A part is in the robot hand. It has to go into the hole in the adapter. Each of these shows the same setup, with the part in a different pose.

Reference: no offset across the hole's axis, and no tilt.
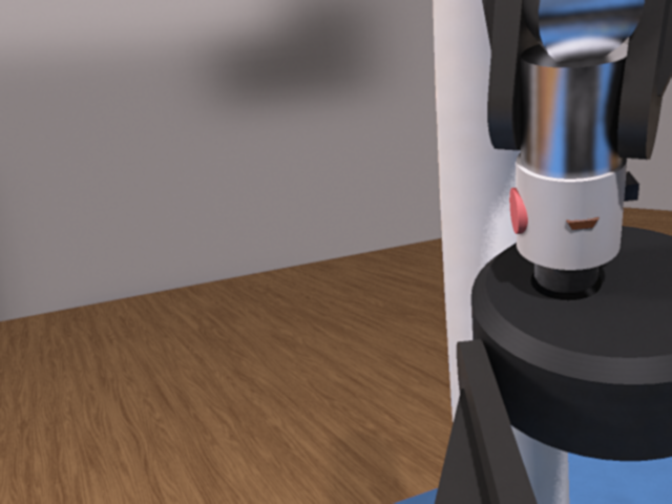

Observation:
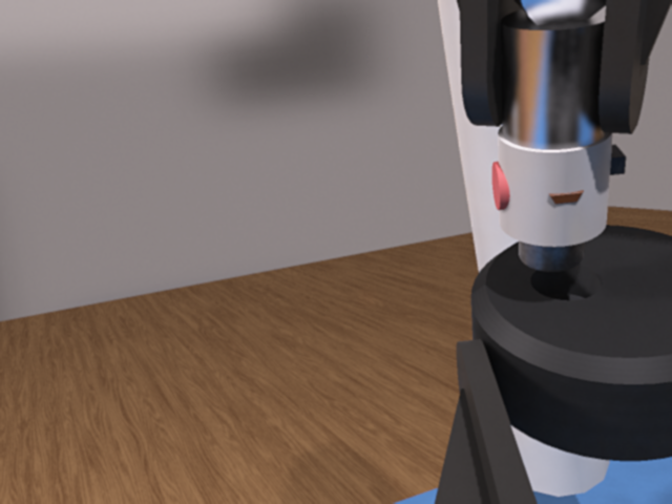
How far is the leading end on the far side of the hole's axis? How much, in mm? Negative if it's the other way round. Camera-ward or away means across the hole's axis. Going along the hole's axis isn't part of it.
-2.6

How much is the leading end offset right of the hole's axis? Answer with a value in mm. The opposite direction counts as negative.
-2.2

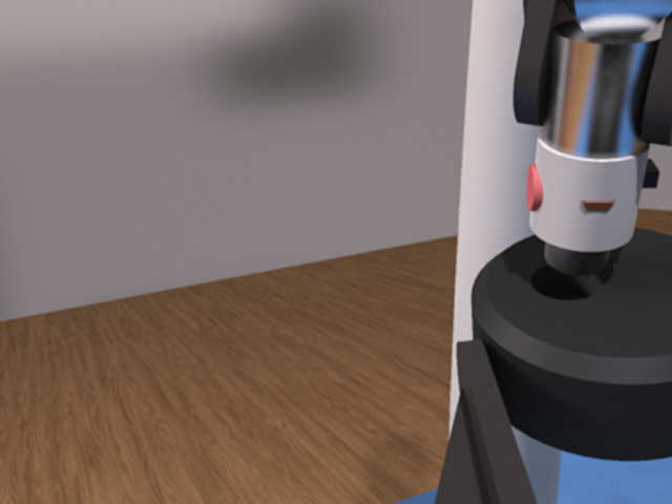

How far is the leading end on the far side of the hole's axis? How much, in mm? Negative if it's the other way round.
1.3

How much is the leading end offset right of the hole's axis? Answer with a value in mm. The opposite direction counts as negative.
1.3

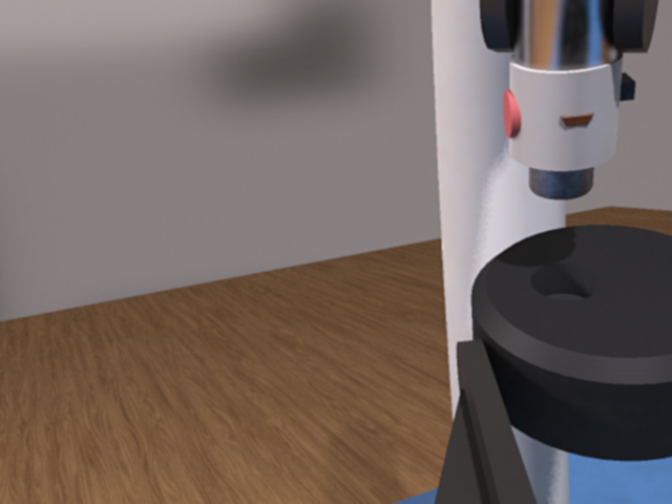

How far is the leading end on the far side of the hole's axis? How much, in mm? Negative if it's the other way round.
4.5

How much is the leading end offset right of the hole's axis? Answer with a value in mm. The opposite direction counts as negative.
-1.2

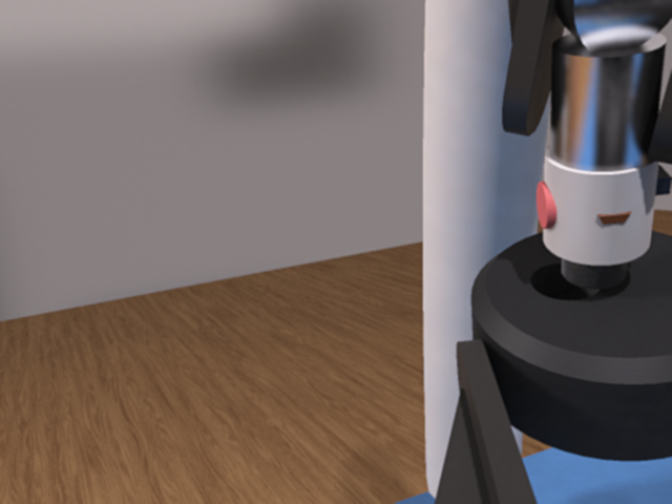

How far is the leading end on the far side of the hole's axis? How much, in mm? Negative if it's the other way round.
-0.3

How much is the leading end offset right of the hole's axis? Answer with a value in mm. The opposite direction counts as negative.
3.8

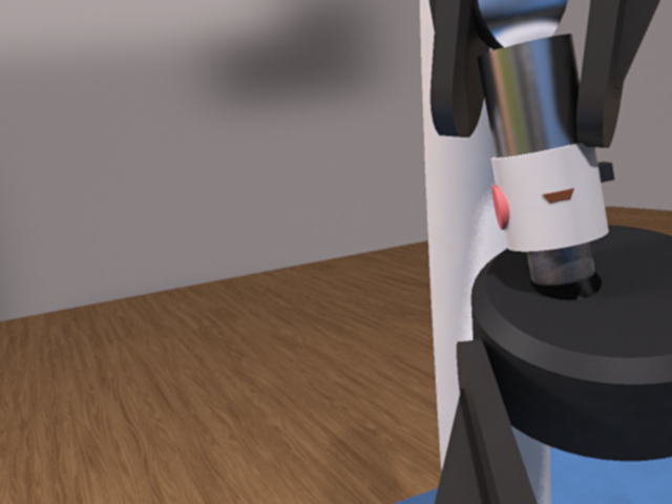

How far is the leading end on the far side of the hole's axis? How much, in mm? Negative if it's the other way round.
-1.5

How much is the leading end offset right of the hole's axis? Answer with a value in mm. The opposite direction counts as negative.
-0.4

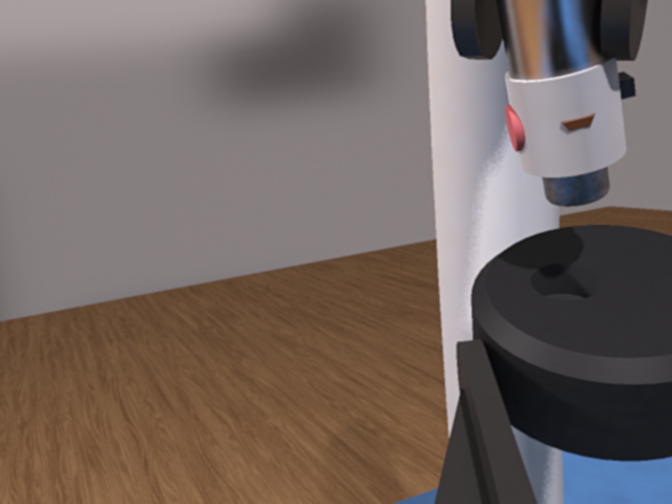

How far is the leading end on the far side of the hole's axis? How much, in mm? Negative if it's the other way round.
3.8

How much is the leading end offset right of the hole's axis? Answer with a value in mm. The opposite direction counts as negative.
1.1

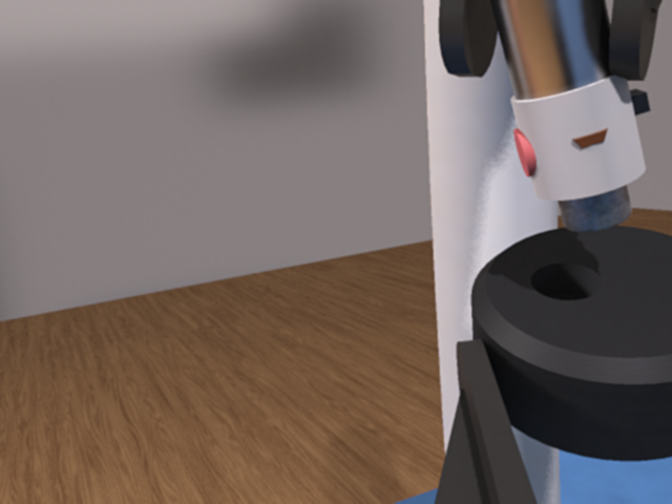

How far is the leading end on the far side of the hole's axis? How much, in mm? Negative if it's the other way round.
-2.6

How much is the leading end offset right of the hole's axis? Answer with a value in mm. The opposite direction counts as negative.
3.9
